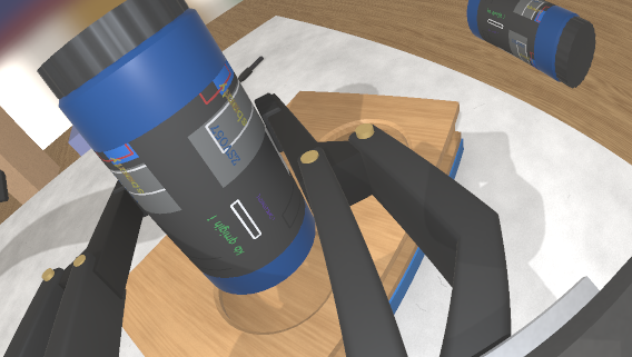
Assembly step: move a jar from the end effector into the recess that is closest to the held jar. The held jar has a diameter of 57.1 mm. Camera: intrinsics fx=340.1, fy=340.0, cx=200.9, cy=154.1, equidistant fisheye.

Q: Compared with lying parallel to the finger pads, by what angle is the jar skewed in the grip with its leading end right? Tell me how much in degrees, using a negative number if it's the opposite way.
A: 2
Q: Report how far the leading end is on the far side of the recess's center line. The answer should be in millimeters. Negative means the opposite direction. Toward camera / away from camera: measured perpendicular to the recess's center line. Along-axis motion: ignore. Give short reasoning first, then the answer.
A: Leading end at [259, 244], recess at [273, 272]
Gap along the axis ≈ 16.7 mm
Pushed straight in, it lands at [271, 262]
Its miss has a component of 8.7 px to the far side
Scale that way ≈ 1.53 px/mm
Offset = 8.7 / 1.53 = 5.7 mm
Final answer: 5.7
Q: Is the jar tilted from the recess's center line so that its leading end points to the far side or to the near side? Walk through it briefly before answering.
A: If it were straight, the jar would be seen about 43° from end-on
It's seen about 47° from end-on
Its rear end leans 47 - 43 = 4° to the far side, so its leading end points to the near side
Final answer: near side
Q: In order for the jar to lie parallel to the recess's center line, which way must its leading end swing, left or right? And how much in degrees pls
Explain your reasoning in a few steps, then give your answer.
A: Leading end at [259, 244]
50 mm back along its center line: [205, 168]
If it were straight, that would be at [209, 170]
The difference has a component of 2.7 px left
At about 2.58 px/mm, that's 2.7 / 2.58 = 1.0 mm
Its rear end leans asin(1.0 / 50) = 1° that way, so its leading end points right
Final answer: 1° left
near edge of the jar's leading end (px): [283, 279]
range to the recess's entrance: 17.2 cm
